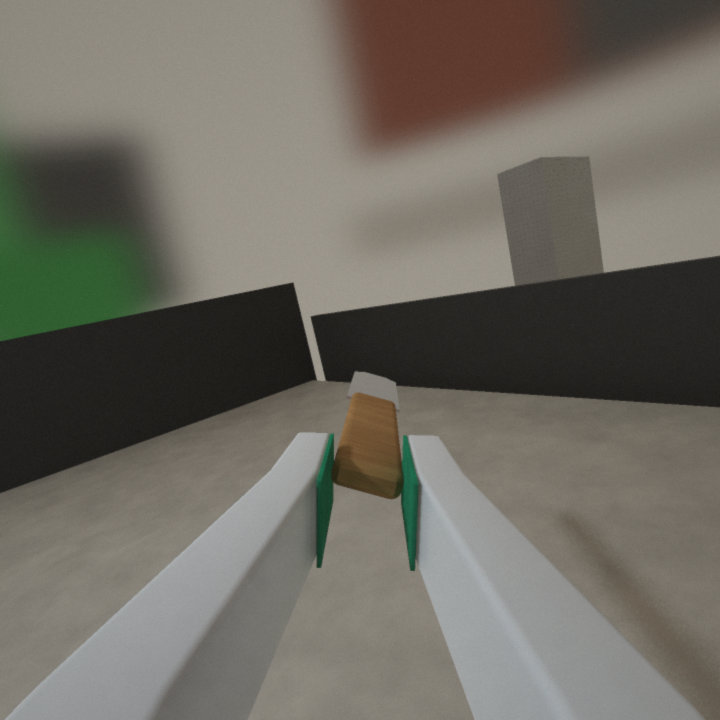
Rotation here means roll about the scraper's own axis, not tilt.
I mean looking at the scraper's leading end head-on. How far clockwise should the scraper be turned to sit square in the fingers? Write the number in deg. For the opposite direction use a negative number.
14
